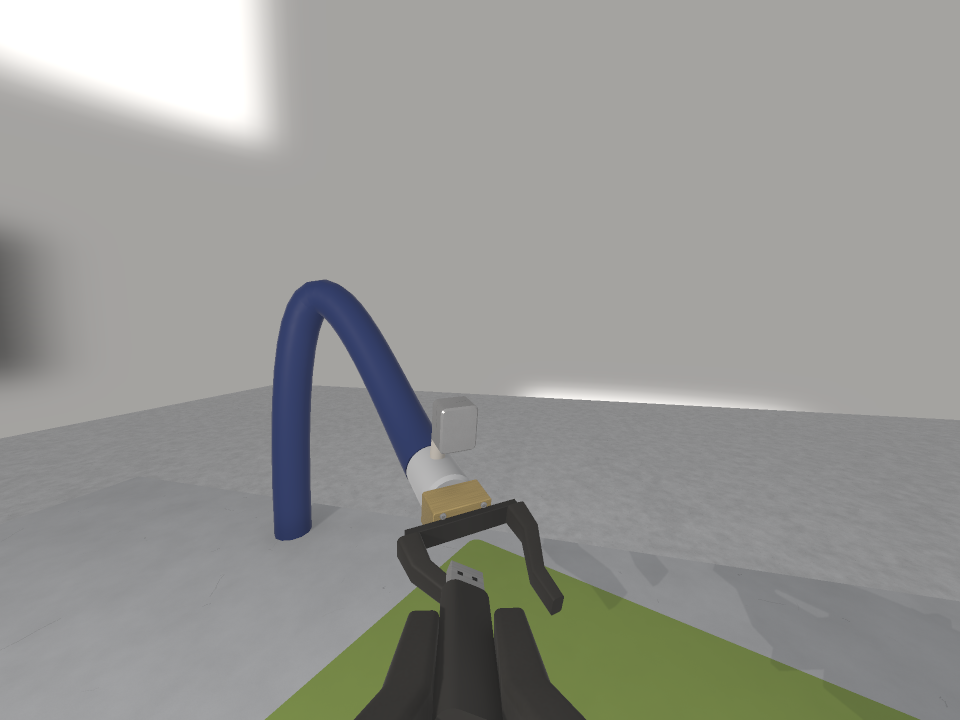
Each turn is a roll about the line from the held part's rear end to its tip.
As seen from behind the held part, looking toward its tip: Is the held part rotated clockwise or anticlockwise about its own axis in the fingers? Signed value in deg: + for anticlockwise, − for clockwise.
-23.6
